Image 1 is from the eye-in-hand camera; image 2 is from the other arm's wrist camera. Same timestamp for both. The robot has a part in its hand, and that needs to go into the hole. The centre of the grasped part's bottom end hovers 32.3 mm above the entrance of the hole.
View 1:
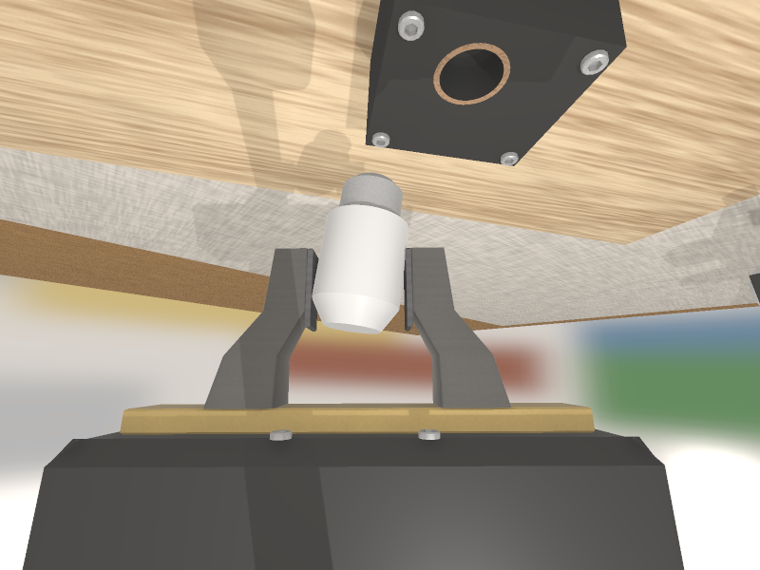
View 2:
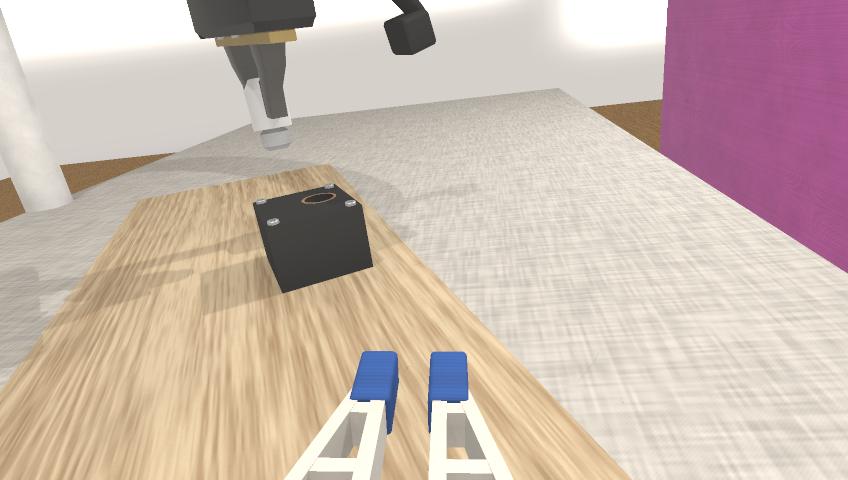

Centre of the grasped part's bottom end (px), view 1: x=373, y=184
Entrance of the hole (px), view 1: x=470, y=76
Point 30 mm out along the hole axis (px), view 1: x=473, y=162
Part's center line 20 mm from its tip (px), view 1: x=364, y=243
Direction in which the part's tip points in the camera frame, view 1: [0.13, -0.96, 0.26]
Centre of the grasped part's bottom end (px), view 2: x=278, y=148
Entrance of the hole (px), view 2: x=318, y=198
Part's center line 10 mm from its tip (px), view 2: x=274, y=133
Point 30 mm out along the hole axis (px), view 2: x=309, y=153
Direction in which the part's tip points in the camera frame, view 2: [0.16, 0.94, 0.30]
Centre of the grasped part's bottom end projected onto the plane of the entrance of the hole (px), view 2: x=289, y=194
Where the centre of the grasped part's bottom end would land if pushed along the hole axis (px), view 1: x=378, y=98
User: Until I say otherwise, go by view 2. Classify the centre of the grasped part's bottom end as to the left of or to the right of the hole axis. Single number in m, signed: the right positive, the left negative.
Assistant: -0.0185
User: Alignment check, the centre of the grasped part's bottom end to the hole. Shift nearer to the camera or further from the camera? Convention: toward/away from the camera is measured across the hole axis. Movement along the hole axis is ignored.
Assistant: Nearer
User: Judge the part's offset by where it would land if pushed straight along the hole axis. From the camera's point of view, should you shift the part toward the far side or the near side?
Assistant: The near side
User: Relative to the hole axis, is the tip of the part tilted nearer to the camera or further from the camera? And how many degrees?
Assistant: 5° nearer
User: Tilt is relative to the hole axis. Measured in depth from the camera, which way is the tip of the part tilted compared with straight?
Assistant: Toward the camera
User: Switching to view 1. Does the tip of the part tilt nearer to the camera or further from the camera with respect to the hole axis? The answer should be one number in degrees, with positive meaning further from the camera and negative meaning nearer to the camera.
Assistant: +1
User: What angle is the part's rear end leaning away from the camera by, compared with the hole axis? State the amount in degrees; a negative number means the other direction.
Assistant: -1
